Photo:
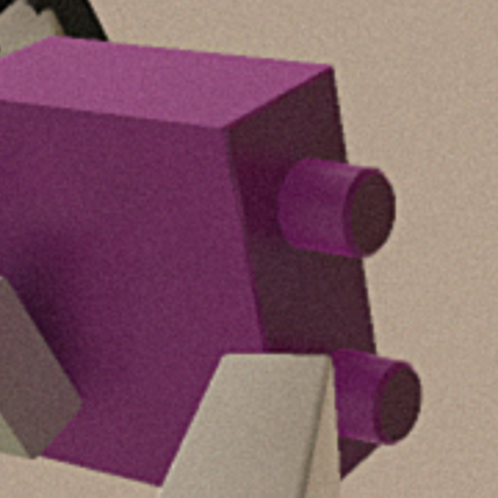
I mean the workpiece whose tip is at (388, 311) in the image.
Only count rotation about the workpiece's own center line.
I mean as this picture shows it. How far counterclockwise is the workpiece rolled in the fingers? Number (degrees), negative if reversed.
-17.4

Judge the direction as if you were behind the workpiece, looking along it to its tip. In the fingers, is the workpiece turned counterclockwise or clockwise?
counterclockwise

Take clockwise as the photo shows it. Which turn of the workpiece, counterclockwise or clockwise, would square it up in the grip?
counterclockwise

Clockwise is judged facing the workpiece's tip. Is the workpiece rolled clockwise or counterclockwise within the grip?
clockwise
